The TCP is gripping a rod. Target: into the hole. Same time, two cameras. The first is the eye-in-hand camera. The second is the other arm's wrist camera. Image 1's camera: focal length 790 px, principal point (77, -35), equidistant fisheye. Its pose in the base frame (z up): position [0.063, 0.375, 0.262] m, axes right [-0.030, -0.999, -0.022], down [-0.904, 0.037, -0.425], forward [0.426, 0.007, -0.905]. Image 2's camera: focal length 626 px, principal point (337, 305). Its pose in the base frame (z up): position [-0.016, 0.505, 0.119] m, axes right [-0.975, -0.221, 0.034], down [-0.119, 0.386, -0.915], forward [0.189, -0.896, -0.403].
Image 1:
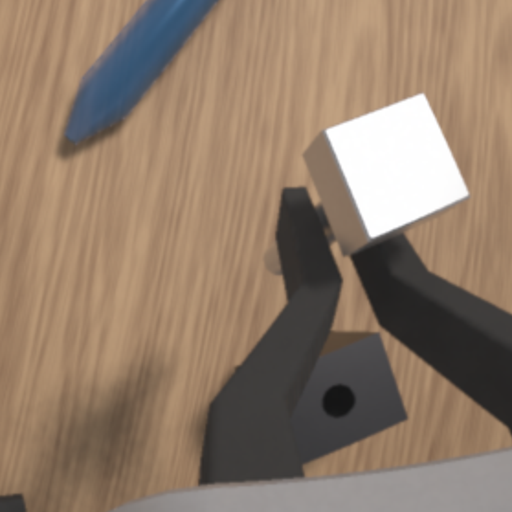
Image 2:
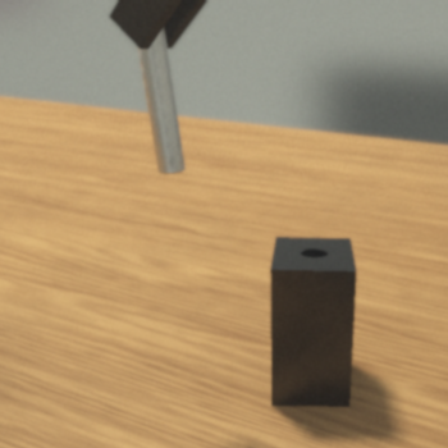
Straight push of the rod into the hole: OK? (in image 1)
Not yet. Swing the rod's tail end 5.5 deg toward the bottom of the picture, pivoting on its tip. Shift the rod 21.5 mm to the right and 38.8 mm toward the bottom of the picture. Then slide it straight in.
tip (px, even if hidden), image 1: (279, 259)
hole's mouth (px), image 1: (339, 401)
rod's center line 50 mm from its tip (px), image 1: (341, 210)
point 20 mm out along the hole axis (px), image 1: (362, 408)
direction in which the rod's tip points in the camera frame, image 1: [0.02, 0.51, 0.86]
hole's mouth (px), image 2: (314, 252)
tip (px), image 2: (172, 172)
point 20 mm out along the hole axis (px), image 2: (315, 194)
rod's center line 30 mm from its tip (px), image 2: (155, 65)
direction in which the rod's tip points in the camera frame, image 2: [0.06, 0.92, 0.38]
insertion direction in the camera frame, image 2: [-0.03, 0.91, 0.40]
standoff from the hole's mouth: 28.0 mm
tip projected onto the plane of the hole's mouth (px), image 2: (178, 259)
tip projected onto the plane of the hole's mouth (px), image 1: (256, 266)
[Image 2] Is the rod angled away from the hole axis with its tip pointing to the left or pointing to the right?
right
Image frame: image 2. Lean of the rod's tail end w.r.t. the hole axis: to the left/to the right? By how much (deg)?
left, 5.1 deg
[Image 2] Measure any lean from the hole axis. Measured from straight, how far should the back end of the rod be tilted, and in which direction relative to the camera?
2.2°, toward the camera
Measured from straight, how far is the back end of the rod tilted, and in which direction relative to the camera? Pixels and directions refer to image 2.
2.2°, away from the camera
